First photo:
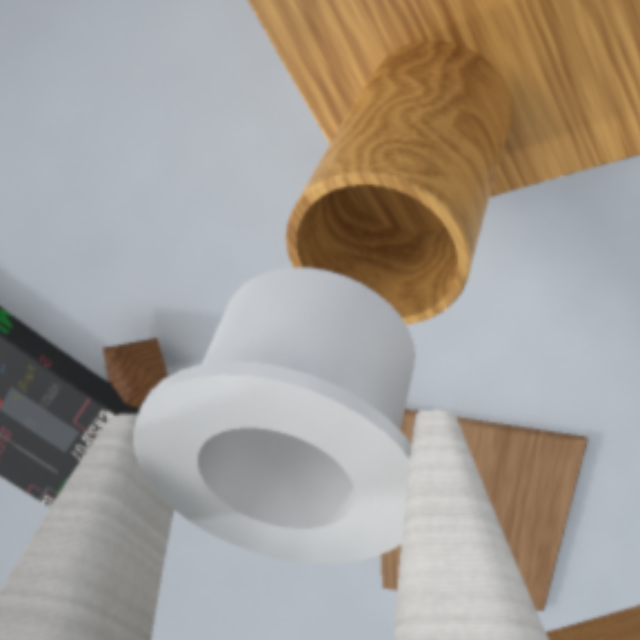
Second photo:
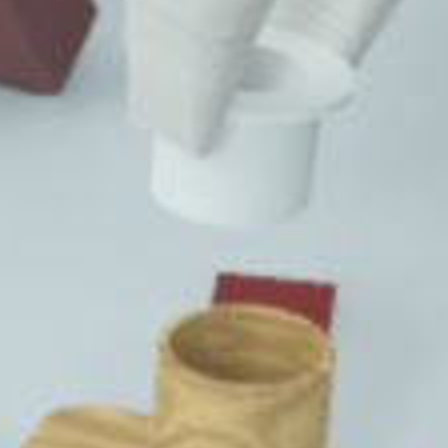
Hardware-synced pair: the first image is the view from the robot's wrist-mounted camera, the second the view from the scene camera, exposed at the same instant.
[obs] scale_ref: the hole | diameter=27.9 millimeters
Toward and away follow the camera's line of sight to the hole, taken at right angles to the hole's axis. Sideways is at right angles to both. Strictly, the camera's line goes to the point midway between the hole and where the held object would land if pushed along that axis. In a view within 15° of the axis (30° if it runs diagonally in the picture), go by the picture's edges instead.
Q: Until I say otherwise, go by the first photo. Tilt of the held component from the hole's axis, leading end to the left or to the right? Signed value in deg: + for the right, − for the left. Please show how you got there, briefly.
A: Leading end at (318, 345)
20 mm back along its center line: (281, 460)
If it were straight, that would be at (277, 457)
The difference has a component of 5.3 px to the right
At about 7.98 px/mm, that's 5.3 / 7.98 = 0.7 mm
Its back end leans asin(0.7 / 20) = 2° that way, so its leading end points to the left
=> -2
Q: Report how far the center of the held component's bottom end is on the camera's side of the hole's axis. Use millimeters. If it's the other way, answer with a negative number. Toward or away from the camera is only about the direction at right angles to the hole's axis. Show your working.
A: The first photo: leading end at (318, 345), hole at (375, 255)
The second photo: leading end at (229, 191), hole at (246, 346)
Let g be the gap along the axis, d the offset away from the first photo's camera, and s the offset to the right in the first photo
s ≈ -3.2 mm
In the first photo it looks 14.3 mm out along the axis: 0.64 g + 0.76 d + 0.01 s = 14.3
In the second photo it looks 26.3 mm out along the axis: 0.88 g - 0.42 d + 0.23 s = 26.3
Solving: g = 28.3 mm, d = -5.0 mm
=> 5.0
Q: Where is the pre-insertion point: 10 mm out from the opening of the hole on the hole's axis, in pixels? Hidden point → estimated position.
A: (360, 293)
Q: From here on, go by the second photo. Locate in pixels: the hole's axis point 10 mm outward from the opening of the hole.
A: (251, 295)
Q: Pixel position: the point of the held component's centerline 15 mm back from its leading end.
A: (239, 112)
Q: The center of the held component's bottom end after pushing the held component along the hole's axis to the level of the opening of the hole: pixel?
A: (217, 335)
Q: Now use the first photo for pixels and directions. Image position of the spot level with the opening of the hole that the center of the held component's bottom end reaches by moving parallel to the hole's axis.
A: (367, 225)
